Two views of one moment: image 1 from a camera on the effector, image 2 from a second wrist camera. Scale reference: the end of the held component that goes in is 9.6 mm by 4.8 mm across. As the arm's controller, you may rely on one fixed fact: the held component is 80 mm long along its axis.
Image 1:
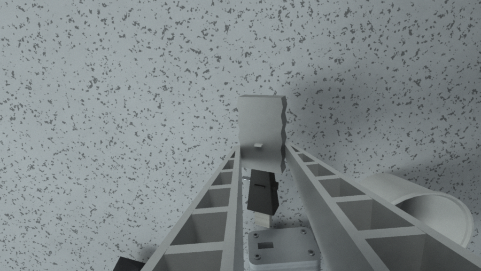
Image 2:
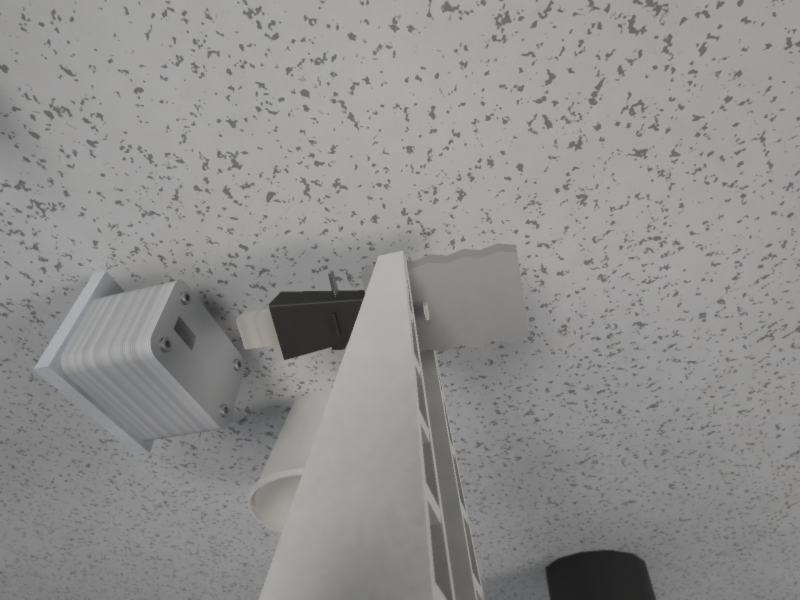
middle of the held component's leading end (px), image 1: [263, 223]
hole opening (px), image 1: [265, 245]
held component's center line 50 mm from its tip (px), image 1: [262, 149]
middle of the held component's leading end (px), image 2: [243, 331]
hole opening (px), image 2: [185, 333]
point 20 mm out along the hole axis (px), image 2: [244, 321]
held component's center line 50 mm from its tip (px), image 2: [411, 306]
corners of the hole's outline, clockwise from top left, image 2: [179, 315], [196, 337], [191, 350], [173, 329]
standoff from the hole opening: 0.0207 m
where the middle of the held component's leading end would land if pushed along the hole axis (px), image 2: [180, 343]
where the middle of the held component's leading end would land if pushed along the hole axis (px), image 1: [265, 250]

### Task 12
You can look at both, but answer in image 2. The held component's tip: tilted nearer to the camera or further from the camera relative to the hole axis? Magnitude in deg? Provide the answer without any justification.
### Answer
nearer, 2 degrees

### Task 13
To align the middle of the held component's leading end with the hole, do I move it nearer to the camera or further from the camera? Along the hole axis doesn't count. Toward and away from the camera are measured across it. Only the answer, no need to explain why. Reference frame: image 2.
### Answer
further

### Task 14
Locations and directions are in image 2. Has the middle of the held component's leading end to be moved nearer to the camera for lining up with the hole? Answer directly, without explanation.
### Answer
no

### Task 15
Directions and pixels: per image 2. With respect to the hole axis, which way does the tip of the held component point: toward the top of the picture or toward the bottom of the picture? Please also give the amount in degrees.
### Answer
up, 2 degrees

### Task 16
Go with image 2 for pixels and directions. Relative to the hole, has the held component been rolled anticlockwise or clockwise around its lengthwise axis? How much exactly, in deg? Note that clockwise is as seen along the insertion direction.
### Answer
clockwise, 25 degrees

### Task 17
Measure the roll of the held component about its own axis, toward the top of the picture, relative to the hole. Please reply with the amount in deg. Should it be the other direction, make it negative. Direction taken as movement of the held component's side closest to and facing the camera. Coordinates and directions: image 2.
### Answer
25

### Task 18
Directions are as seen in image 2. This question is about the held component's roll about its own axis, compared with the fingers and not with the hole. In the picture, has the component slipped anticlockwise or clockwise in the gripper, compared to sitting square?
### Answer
clockwise

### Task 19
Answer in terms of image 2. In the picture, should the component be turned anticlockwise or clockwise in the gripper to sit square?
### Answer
anticlockwise

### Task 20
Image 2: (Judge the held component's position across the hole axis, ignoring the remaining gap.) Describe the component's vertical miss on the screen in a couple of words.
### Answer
Too far down
